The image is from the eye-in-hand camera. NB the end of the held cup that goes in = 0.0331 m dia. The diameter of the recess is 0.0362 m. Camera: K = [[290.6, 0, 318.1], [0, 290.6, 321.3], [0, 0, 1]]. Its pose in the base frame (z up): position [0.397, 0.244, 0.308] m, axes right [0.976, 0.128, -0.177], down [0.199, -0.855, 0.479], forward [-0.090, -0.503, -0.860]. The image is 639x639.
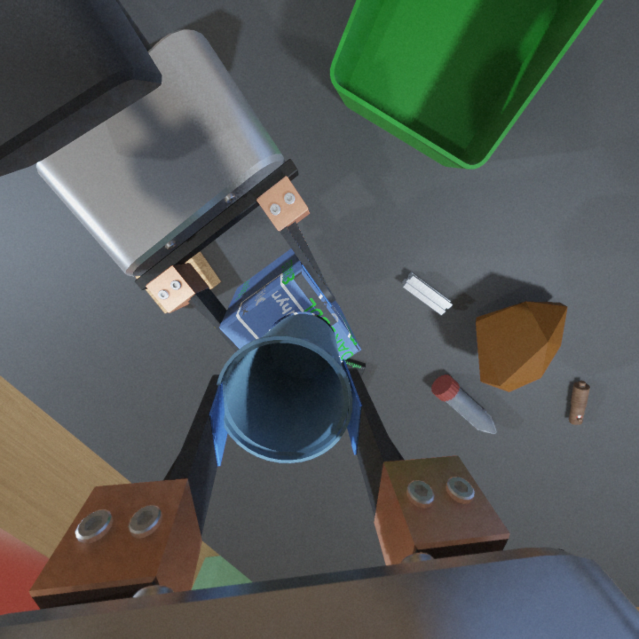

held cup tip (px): x=302, y=347
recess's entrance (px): x=301, y=344
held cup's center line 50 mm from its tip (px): x=285, y=395
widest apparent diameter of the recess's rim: 71 px
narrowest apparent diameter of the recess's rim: 62 px
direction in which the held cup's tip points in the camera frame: [0.05, -0.22, 0.98]
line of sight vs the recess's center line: 28.8°
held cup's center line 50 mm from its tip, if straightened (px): x=312, y=422
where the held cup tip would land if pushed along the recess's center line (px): x=301, y=339
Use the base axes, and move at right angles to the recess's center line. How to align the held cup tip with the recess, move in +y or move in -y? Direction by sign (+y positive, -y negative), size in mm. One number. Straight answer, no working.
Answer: -2.9
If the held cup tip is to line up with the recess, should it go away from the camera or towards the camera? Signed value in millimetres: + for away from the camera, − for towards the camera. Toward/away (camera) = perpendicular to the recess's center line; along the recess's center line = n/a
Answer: +2.9
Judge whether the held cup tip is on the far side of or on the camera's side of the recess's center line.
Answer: camera's side
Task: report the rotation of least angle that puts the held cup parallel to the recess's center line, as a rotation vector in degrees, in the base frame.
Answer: [10, 11, -4]
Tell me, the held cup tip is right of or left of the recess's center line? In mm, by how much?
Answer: right, 0.5 mm
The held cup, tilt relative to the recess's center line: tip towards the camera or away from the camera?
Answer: away
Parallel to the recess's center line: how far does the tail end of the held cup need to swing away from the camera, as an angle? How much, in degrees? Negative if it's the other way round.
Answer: +12.7
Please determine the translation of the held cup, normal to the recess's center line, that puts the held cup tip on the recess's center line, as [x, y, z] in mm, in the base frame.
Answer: [0.2, -2.9, 0.3]
